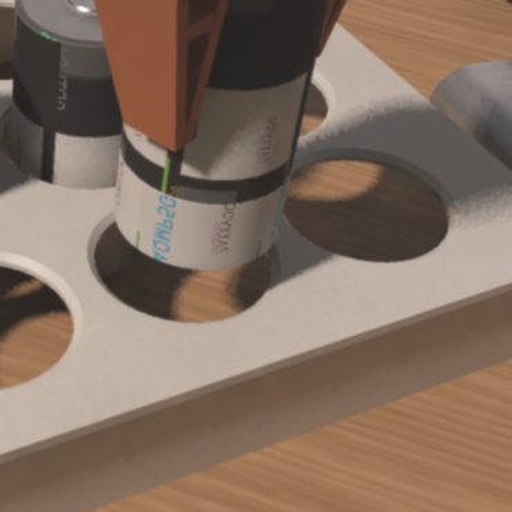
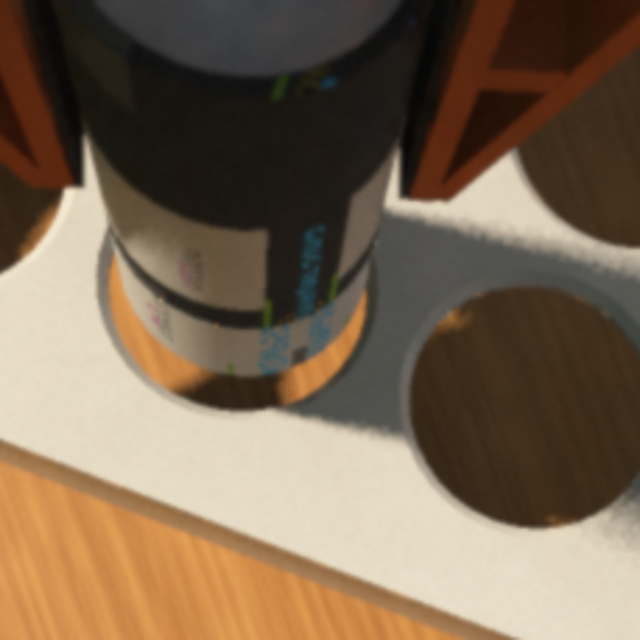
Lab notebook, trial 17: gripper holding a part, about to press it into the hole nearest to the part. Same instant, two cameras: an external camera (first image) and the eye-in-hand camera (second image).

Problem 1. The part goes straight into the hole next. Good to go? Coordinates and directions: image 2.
Yes. It's lined up and straight, so push it straight in.
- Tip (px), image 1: (196, 217)
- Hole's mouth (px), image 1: (183, 256)
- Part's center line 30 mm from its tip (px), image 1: (222, 52)
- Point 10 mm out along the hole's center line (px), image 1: (191, 208)
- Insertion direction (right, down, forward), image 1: [-0.04, 0.72, 0.70]
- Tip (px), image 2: (244, 256)
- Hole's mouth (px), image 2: (238, 283)
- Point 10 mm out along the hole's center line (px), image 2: (238, 242)
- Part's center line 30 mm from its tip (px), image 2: (243, 87)
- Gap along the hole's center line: 8.3 mm
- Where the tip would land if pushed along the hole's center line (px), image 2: (244, 289)
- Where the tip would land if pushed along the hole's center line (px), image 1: (189, 256)

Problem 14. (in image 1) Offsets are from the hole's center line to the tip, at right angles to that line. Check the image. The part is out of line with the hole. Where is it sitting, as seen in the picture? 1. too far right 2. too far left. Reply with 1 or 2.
1

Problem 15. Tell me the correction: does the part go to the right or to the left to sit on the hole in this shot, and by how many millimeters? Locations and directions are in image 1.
To the left, 1.0 millimeters
